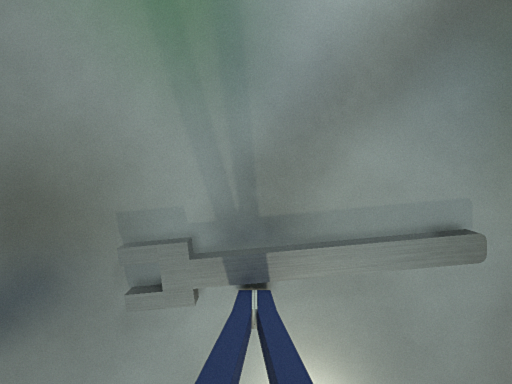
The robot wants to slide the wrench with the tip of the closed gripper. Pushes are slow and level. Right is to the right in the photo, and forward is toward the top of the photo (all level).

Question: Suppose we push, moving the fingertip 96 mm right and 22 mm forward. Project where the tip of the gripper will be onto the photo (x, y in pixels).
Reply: (423, 262)

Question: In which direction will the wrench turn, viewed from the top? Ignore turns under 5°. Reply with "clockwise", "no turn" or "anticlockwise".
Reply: no turn
